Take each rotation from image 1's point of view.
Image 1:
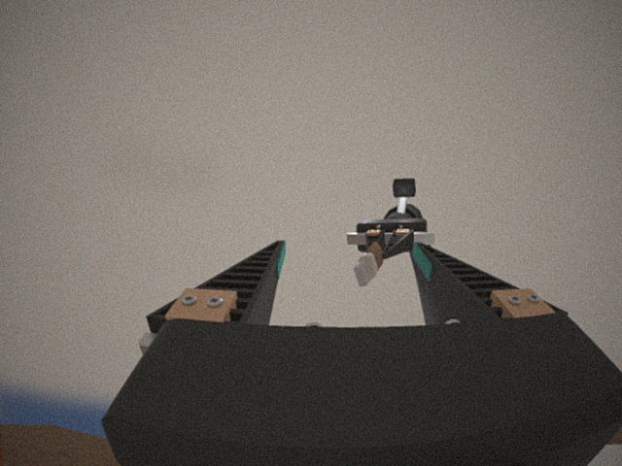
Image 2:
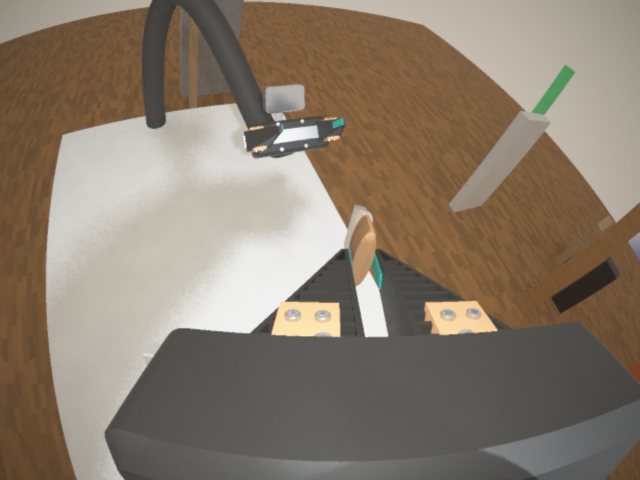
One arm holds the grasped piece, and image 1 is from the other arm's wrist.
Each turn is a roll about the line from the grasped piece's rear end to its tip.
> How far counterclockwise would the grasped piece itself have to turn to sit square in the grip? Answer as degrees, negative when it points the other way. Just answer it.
-14.2
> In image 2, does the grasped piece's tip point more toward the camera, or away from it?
away
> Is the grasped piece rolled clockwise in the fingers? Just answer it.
no
